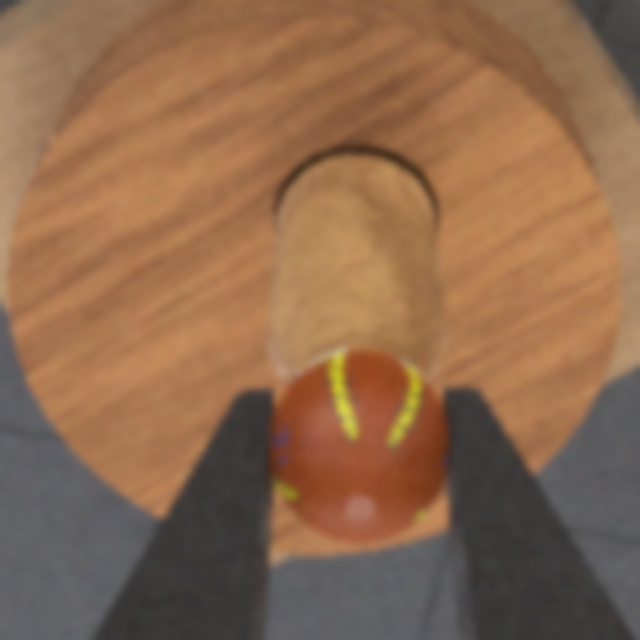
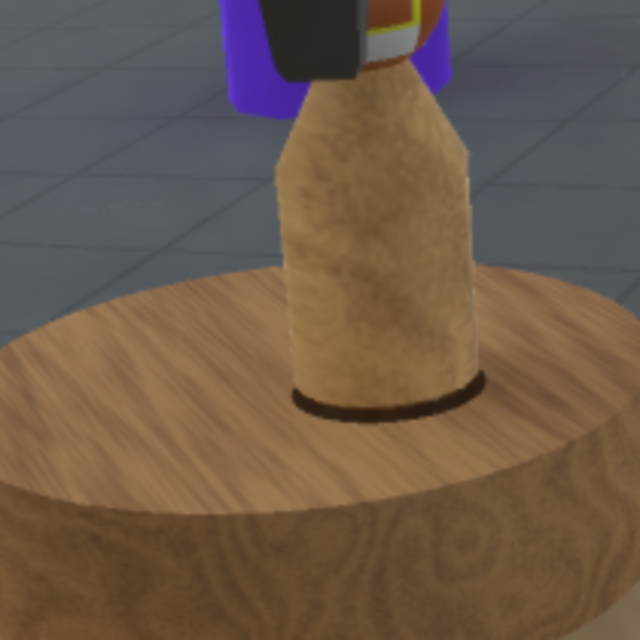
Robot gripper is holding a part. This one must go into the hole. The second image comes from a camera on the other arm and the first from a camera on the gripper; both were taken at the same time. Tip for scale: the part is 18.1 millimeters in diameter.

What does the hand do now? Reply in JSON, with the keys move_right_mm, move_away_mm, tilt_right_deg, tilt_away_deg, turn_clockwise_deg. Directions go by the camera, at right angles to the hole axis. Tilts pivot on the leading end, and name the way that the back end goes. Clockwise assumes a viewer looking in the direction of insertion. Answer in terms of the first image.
{"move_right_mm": 0.1, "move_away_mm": -0.1, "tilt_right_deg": 0, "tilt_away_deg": 0, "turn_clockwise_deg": 0}
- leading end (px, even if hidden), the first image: (355, 224)
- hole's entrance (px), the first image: (356, 219)
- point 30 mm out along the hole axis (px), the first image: (358, 378)
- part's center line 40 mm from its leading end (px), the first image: (359, 456)
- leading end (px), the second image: (386, 377)
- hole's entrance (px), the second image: (388, 387)
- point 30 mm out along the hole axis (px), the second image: (366, 86)
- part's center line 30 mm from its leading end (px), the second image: (364, 75)
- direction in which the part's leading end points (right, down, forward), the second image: [0.14, 0.90, 0.42]
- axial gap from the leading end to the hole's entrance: 1.0 mm
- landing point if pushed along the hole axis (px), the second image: (387, 386)
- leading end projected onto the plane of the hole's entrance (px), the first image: (355, 220)
